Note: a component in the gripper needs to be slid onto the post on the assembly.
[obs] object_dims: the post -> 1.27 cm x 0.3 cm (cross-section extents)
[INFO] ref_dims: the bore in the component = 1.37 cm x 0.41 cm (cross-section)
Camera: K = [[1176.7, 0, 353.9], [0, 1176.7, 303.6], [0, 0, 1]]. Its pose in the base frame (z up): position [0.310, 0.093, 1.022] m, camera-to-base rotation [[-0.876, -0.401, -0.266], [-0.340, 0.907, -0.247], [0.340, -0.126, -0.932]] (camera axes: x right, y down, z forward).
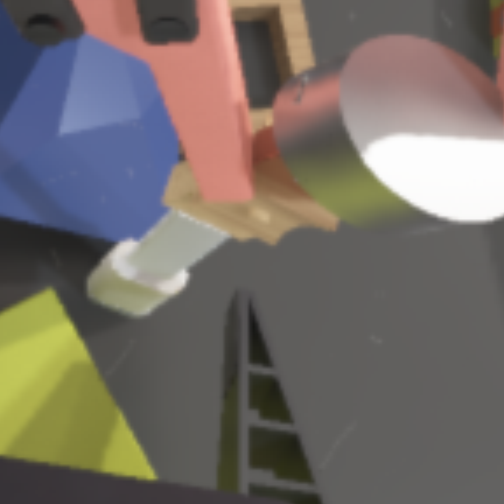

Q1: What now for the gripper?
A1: Swing the component's tail end 14° left and 2° up in the image, pivoting on its leading end. Turn it 3° clockwise, as seen from its tail end. Move the component 2.2 mm right. Then push it straight on.
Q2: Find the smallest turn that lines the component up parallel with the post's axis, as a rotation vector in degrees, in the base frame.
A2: [-3, 14, 0]
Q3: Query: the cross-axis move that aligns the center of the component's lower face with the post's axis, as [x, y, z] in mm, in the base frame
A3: [-2.1, -0.5, 0.0]
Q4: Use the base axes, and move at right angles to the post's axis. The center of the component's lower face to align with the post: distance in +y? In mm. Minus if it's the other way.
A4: -0.5
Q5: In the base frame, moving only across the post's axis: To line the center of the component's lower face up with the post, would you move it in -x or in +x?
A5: -x
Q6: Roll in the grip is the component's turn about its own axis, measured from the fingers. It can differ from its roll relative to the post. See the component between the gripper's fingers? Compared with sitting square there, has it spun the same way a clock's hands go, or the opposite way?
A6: It has spun the same way as a clock's hands, by 20°.
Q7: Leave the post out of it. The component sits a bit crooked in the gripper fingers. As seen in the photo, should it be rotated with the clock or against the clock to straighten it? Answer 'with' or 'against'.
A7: against
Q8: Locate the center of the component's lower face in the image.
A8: (208, 203)
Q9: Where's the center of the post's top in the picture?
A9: (206, 217)
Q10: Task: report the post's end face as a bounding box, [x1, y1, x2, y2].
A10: [174, 197, 238, 237]
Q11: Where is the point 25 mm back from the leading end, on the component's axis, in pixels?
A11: (275, 181)
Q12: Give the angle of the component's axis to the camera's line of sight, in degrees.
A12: 28°
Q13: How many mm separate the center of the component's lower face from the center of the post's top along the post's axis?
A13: 11.3 mm
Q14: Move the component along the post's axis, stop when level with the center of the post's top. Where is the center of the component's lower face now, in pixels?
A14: (195, 215)
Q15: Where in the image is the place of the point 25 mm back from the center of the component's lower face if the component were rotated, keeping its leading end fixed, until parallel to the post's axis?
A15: (242, 172)
